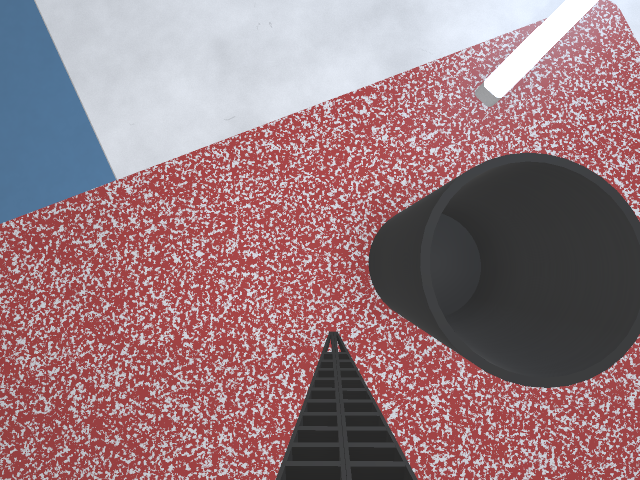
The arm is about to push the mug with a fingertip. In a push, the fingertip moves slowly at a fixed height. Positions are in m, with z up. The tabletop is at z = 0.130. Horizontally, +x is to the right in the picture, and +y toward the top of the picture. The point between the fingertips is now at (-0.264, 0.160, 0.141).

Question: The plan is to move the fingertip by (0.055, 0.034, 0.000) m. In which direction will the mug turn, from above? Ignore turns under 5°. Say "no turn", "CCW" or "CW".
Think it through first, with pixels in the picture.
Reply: The push goes from (333, 334) to (412, 284).
In the picture, it goes mostly right.
The center of mass is at (464, 267). Projected to the push's height, it's at (440, 266).
The push's line passes through the center of mass.
Pushing right, through the center of mass, slides it with almost no turn.
Answer: no turn

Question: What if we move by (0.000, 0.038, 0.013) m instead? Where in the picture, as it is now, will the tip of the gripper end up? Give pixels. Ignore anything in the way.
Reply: (334, 279)

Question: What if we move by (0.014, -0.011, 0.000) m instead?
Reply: (353, 350)

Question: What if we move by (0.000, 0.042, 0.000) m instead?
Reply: (333, 272)
